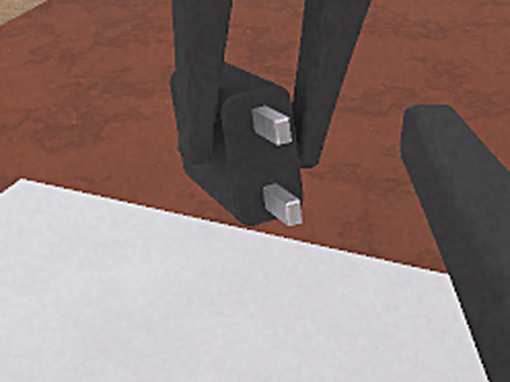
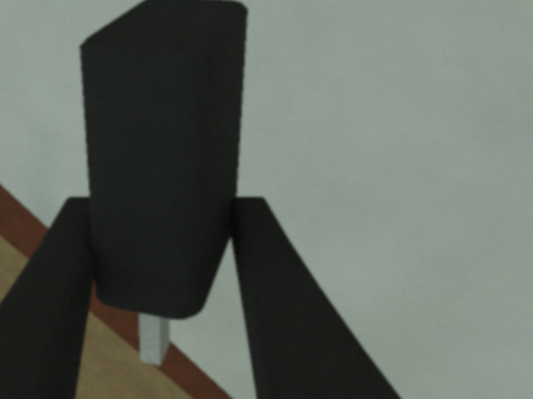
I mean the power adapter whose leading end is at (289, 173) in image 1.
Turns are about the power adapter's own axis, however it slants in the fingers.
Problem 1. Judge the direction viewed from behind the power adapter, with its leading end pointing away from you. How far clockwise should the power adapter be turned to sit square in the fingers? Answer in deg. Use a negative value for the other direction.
-16.6
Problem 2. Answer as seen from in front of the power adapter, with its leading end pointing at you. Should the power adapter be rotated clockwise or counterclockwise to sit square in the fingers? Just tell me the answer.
clockwise
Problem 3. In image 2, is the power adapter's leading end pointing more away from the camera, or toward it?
away
